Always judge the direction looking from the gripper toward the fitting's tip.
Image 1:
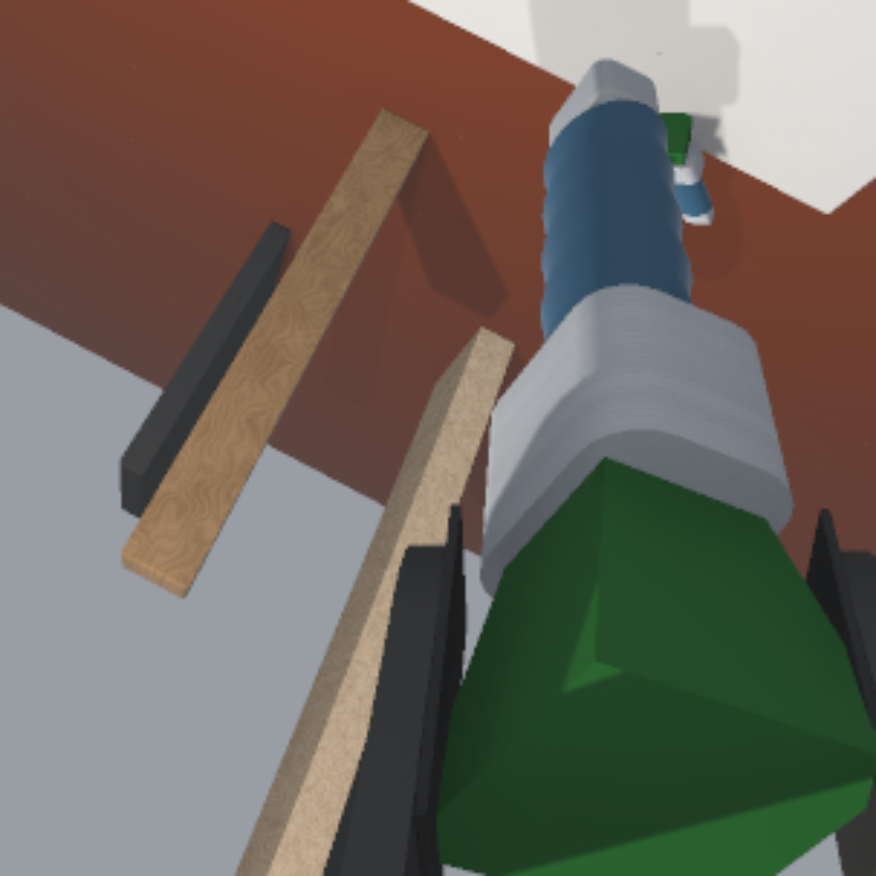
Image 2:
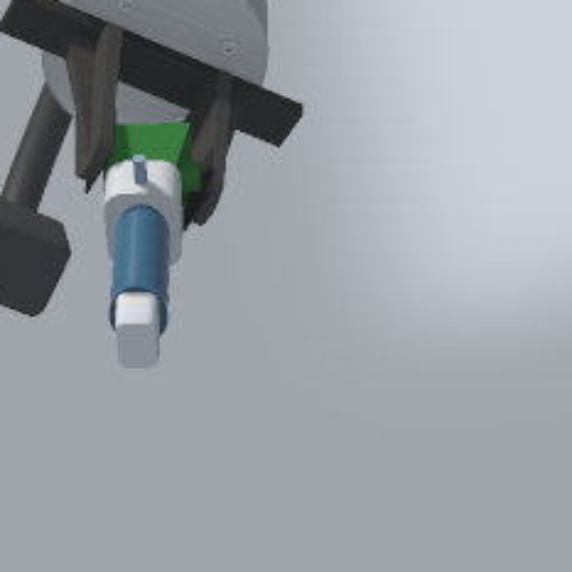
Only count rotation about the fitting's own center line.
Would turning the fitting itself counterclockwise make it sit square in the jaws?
yes
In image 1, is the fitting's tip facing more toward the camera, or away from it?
away
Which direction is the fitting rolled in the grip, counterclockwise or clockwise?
clockwise
